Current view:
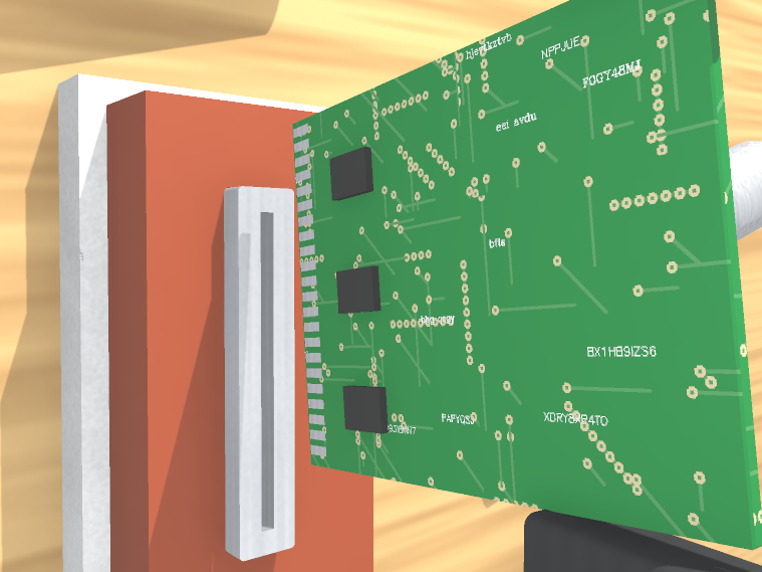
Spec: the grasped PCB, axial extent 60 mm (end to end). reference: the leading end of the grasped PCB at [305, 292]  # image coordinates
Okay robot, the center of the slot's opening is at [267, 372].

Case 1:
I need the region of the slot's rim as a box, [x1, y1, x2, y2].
[260, 212, 274, 531]
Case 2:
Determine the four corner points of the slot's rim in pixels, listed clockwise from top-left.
[260, 212], [273, 212], [274, 528], [261, 531]
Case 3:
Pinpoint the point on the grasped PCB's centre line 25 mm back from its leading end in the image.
[428, 276]
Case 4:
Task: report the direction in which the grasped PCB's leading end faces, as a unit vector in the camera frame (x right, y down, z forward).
[-0.61, 0.09, 0.79]
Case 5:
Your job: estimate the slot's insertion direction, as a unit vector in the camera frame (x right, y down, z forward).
[-0.63, -0.02, 0.78]
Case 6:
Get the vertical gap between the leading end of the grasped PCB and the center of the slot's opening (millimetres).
9.9
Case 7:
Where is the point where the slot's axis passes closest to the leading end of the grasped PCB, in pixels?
[305, 381]
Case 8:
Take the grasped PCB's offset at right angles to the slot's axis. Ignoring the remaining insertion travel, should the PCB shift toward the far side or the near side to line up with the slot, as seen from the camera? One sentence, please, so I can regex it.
It should shift toward the far side.
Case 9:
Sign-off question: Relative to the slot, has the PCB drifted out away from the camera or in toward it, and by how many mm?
In toward the camera, 2.3 mm
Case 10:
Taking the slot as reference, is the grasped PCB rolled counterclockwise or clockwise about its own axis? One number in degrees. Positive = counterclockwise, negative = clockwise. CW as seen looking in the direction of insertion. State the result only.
0
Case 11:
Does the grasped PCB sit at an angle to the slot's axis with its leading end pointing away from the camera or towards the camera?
away
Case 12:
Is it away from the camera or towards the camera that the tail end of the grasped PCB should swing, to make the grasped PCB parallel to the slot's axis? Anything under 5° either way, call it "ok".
ok
